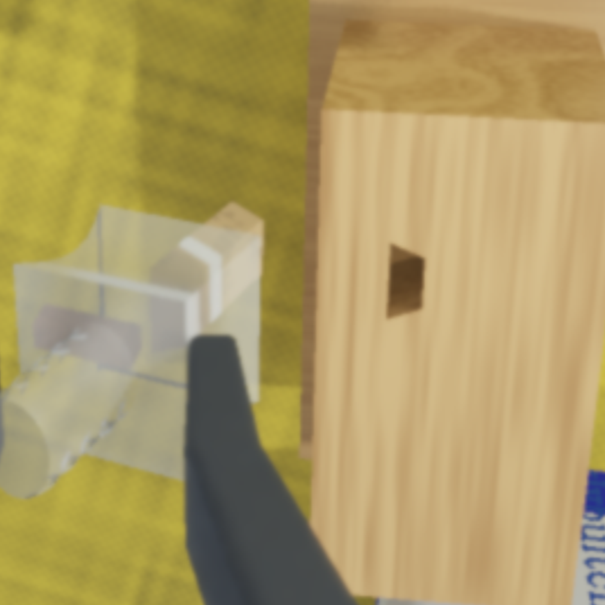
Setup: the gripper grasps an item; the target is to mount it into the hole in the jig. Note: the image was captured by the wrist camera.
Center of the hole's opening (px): (405, 282)
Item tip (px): (248, 242)
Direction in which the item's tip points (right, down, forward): [0.41, -0.34, 0.85]
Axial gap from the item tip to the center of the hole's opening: 17.9 mm
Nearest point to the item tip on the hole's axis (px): (401, 347)
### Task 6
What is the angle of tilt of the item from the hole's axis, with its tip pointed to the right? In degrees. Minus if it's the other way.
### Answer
17
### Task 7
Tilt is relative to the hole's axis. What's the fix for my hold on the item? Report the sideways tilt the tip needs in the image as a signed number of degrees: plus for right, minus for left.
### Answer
-17°
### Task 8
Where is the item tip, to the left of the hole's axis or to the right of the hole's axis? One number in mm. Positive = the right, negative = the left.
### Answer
-20.7
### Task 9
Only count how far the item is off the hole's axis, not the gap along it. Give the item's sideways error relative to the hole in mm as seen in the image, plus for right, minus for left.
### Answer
-20.7 mm
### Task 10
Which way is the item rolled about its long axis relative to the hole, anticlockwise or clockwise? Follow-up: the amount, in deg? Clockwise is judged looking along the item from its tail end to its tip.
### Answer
0°
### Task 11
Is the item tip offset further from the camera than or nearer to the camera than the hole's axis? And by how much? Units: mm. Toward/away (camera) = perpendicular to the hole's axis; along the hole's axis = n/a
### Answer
10.2 mm nearer
